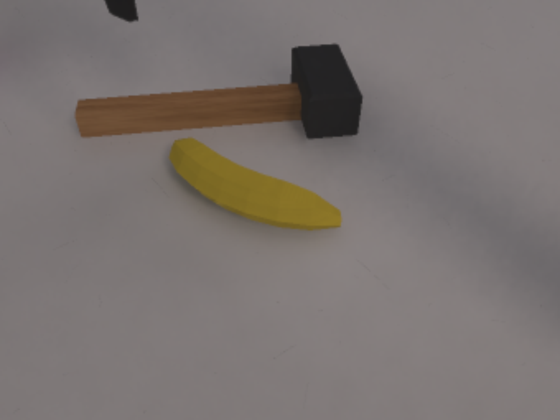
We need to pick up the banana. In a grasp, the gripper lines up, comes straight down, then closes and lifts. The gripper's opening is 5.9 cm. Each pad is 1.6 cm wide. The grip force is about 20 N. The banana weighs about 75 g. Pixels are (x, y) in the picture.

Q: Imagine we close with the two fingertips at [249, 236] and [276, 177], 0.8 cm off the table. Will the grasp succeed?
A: Yes
